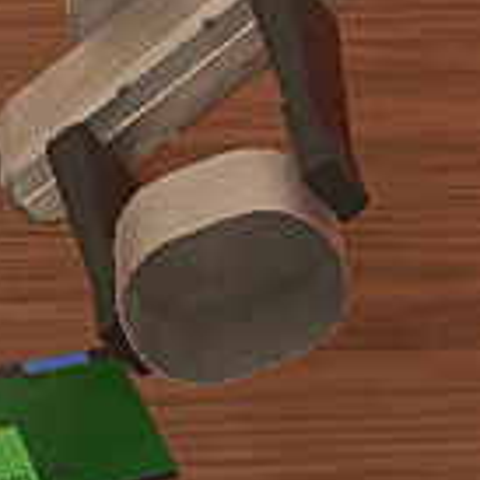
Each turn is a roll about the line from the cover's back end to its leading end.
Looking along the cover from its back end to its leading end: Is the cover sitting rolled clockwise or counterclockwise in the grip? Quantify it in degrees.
17° counterclockwise
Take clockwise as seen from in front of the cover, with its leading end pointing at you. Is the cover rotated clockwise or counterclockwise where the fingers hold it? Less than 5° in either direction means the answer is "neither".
clockwise
